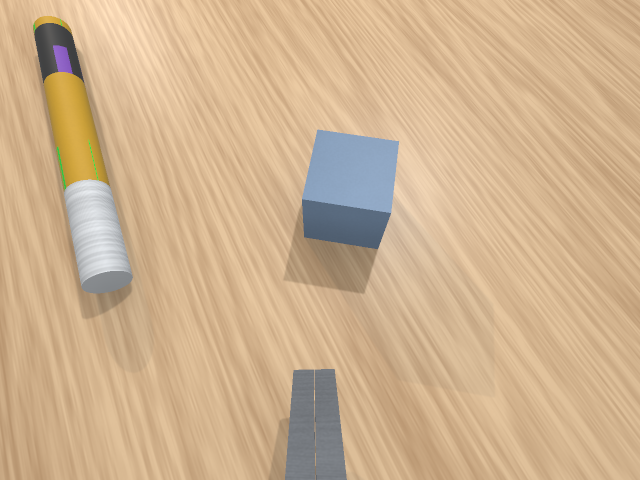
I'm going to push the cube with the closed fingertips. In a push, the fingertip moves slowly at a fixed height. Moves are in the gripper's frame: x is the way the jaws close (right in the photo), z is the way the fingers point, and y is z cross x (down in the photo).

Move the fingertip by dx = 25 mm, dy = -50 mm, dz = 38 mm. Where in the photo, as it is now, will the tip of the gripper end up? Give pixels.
(379, 217)

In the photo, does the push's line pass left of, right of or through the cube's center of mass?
Right of it

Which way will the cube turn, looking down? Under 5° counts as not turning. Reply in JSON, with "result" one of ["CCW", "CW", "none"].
{"result": "CCW"}

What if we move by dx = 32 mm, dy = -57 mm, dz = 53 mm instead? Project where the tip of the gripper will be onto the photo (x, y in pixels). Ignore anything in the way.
(390, 192)
